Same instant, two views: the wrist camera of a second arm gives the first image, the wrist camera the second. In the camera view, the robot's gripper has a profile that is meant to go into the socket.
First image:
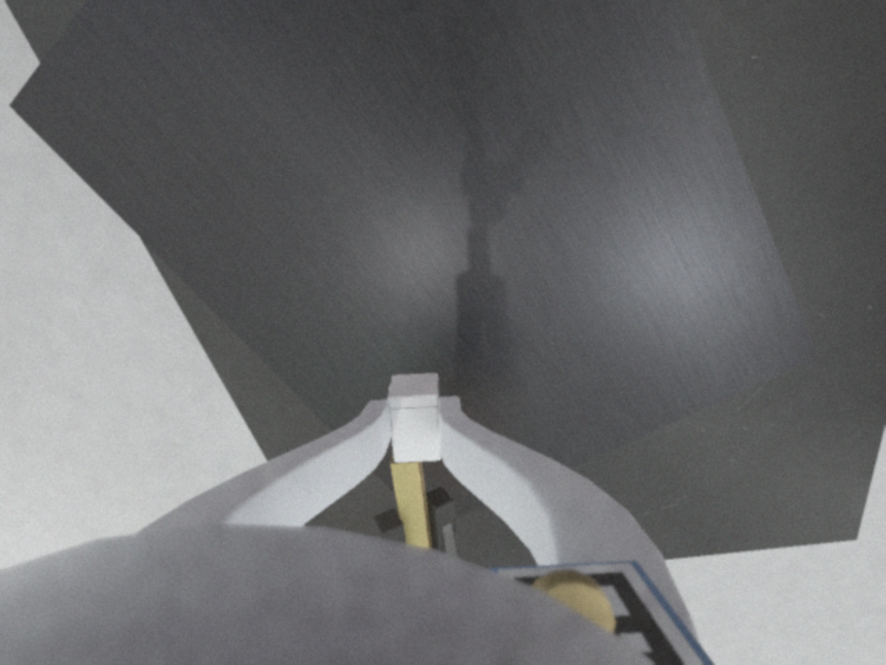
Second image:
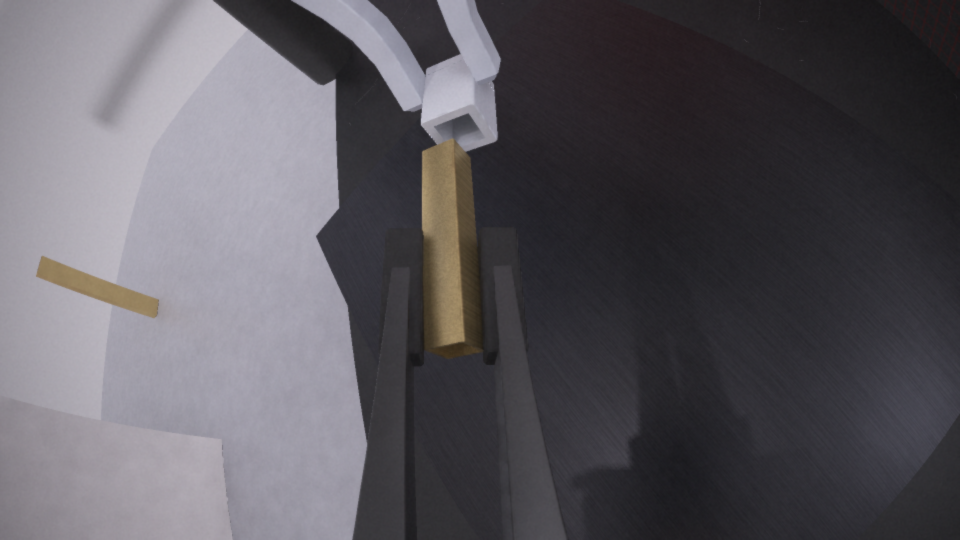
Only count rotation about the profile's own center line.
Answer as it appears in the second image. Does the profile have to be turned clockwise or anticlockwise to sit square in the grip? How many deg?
30 degrees clockwise
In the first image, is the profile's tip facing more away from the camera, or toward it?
Toward
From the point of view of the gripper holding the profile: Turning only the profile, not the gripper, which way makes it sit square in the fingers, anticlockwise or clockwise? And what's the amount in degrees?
30 degrees clockwise
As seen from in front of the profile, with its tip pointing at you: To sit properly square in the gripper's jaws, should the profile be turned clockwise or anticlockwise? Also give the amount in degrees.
30 degrees anticlockwise
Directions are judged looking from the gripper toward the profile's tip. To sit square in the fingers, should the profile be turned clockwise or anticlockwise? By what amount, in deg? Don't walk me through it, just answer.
30 degrees clockwise
